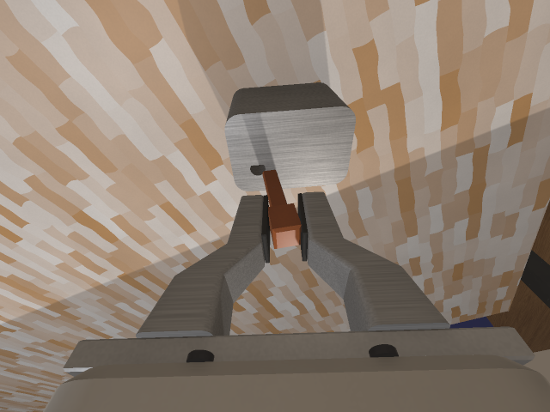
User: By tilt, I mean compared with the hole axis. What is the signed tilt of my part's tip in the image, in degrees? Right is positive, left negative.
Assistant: -6°
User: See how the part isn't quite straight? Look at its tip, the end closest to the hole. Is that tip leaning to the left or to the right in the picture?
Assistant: Left
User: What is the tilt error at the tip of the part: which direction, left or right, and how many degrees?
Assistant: Left, 6°
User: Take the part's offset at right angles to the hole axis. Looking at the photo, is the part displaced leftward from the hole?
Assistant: No
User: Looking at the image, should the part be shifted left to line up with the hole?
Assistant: Yes
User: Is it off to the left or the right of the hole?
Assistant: right
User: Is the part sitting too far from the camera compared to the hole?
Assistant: Yes
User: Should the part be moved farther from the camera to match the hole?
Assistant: No
